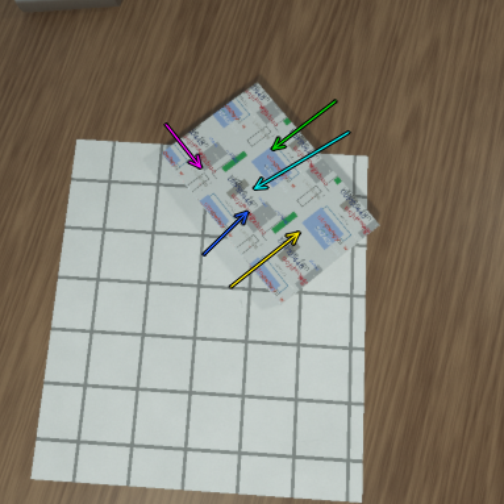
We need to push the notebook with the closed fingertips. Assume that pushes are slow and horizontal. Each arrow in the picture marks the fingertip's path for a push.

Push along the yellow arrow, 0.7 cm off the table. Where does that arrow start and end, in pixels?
From (231, 286) to (298, 233)

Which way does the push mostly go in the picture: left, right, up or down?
right

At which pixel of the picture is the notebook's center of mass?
(268, 190)

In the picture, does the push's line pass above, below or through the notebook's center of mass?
Below it

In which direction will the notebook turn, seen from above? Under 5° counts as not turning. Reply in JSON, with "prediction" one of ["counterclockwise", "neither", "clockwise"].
{"prediction": "counterclockwise"}
